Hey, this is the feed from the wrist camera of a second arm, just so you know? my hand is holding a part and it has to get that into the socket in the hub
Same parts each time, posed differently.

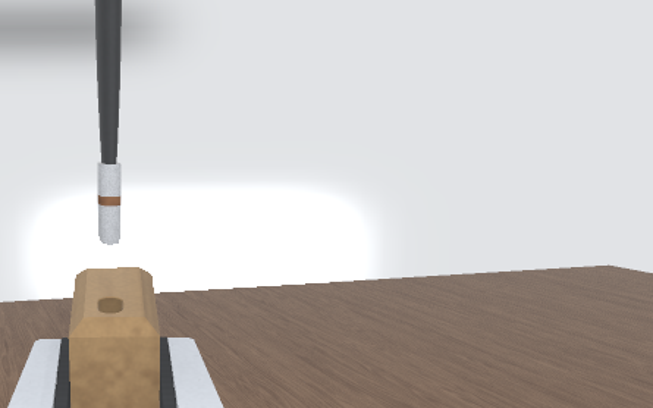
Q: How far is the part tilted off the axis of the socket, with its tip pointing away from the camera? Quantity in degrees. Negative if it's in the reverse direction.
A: -9
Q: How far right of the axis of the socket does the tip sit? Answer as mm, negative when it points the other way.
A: 0.0
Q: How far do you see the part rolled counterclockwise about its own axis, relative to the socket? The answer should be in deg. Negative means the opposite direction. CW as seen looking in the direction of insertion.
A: 11
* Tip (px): (109, 242)

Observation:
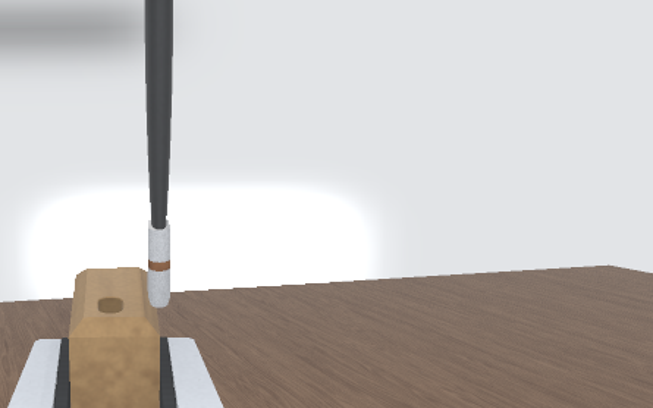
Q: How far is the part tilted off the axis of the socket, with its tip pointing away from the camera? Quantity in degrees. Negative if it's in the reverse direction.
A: 0
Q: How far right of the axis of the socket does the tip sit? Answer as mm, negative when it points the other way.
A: 7.6
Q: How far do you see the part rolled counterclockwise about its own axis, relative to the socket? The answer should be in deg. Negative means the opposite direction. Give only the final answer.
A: 0
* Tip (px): (158, 301)

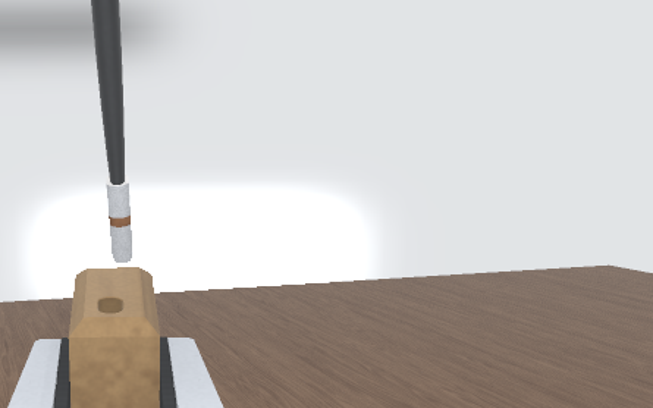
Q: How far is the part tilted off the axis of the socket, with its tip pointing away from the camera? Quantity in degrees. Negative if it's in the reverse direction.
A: 3
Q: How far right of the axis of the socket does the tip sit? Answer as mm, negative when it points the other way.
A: 2.0
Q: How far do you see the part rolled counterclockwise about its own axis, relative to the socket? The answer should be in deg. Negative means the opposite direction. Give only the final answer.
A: 0
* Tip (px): (122, 257)

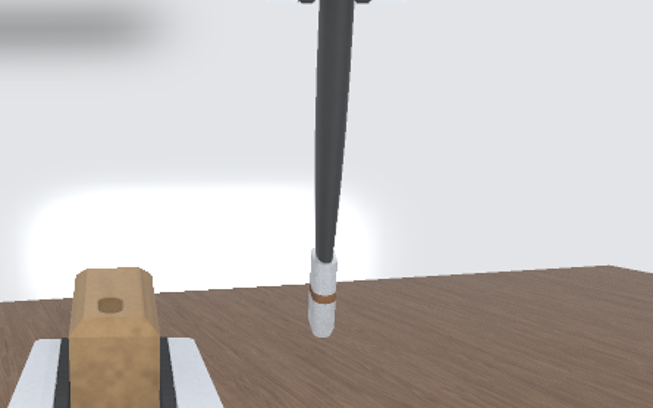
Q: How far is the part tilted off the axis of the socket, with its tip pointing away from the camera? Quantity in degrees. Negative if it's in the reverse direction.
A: 8
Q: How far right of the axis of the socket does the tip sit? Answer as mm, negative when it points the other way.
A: 32.2
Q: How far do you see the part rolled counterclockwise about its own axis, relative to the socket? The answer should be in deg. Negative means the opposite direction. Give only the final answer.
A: -4
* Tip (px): (320, 329)

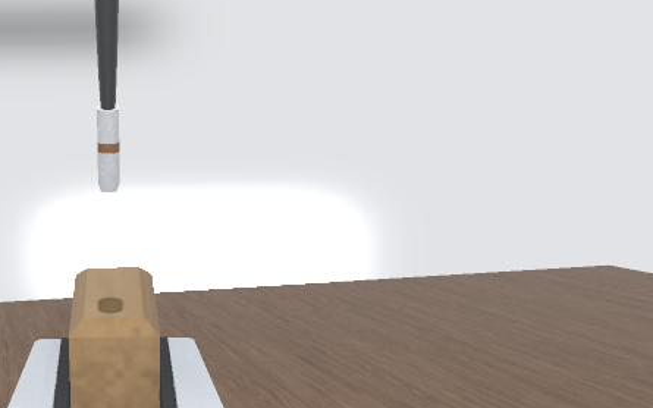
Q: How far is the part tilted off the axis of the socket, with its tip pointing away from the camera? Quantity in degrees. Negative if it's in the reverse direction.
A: 0
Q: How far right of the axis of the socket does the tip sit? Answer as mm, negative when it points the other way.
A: 0.0
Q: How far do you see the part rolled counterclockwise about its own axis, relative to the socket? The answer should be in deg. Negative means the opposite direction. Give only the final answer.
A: 0
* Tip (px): (108, 188)

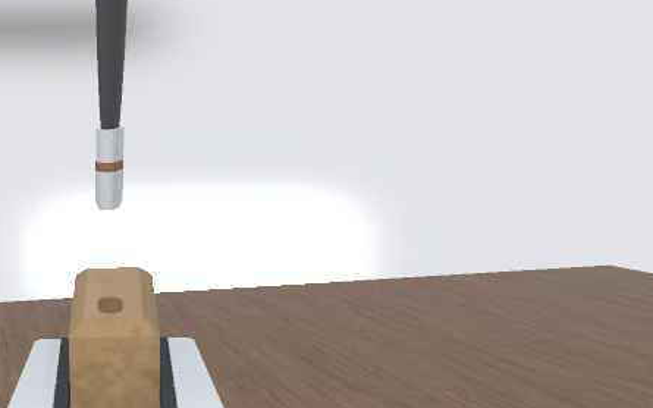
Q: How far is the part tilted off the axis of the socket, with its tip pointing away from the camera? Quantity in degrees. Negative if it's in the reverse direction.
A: -4
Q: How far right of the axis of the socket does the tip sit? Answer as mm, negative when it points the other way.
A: 0.0
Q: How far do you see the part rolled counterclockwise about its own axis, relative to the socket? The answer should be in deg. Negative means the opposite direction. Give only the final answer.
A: -25
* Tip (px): (109, 207)

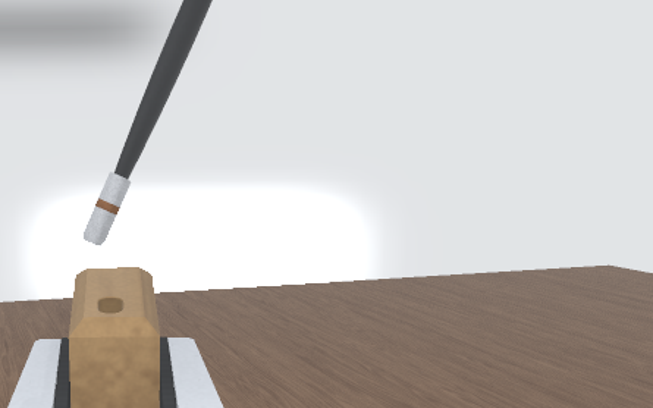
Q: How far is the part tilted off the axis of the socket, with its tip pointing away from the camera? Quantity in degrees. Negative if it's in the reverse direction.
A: -17
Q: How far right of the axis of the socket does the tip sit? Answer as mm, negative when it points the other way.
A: -2.9
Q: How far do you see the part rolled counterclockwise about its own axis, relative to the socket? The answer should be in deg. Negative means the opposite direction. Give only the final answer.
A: -23
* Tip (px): (91, 242)

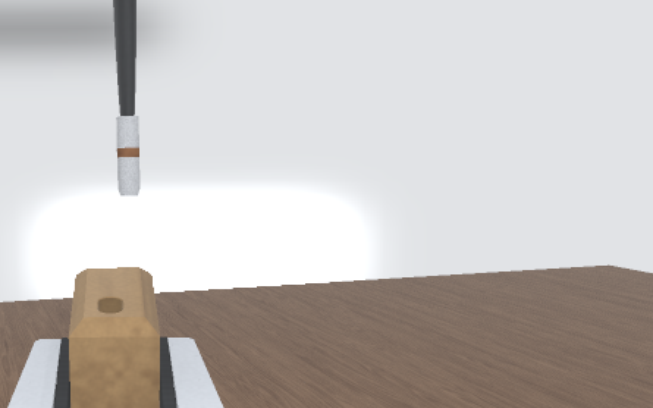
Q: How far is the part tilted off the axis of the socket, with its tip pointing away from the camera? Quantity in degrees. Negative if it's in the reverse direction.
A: -14
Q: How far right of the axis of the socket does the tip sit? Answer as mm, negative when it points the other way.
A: 3.1
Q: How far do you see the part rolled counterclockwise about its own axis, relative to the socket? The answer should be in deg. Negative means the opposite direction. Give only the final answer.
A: 7
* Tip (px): (129, 195)
